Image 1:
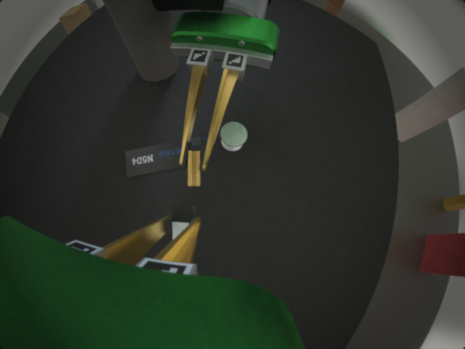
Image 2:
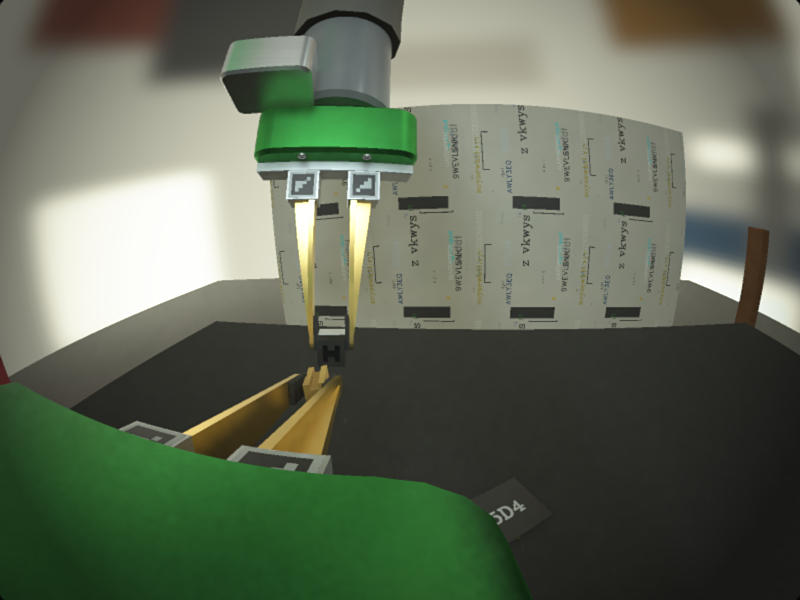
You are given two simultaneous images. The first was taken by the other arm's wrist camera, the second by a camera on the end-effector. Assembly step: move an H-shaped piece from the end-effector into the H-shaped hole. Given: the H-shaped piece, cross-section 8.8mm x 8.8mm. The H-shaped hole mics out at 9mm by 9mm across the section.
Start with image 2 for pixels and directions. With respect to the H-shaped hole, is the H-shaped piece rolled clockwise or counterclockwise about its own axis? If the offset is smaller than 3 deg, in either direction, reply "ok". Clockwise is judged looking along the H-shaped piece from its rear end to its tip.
Counterclockwise

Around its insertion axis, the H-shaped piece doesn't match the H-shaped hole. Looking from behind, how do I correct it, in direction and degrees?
Clockwise by 8°

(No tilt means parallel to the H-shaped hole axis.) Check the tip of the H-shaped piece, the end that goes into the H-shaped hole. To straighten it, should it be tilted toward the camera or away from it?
Toward the camera

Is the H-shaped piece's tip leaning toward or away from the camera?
It's leaning away from the camera.

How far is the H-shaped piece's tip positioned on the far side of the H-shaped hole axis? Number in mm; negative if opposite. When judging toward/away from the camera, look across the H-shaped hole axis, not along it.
+6.2

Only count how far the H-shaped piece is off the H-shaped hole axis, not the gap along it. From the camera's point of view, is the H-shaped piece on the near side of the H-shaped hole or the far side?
The far side.
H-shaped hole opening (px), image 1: (185, 206)
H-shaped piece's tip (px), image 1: (194, 185)
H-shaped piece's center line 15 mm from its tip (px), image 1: (194, 165)
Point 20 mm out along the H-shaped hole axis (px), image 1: (185, 179)
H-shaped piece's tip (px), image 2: (319, 375)
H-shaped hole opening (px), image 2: (331, 353)
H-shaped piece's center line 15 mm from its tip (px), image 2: (317, 385)
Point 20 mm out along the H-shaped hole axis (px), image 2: (329, 368)
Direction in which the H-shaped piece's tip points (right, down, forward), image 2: [-0.19, -0.05, 0.98]
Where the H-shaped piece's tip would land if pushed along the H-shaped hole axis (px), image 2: (321, 363)
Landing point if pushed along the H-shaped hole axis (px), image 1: (193, 206)

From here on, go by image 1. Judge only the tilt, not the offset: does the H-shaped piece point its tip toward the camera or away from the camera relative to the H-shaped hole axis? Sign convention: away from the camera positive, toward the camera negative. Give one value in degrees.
+6

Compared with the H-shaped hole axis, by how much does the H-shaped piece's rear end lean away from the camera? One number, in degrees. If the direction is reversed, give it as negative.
-6

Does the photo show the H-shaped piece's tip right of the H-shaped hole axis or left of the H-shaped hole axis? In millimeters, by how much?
Right, 6.5 mm

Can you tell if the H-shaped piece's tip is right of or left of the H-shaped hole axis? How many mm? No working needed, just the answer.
Right, 6.5 mm
